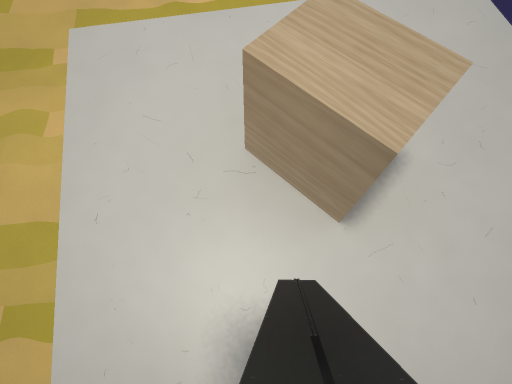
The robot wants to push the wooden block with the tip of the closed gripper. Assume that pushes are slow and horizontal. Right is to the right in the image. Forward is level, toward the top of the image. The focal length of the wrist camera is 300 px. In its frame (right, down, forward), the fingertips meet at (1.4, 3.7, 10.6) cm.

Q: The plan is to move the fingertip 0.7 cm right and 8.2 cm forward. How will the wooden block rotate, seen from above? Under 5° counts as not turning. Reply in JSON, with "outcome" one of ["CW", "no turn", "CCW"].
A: {"outcome": "CW"}

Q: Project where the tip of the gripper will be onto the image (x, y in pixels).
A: (299, 110)

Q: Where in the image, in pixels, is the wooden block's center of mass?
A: (334, 114)
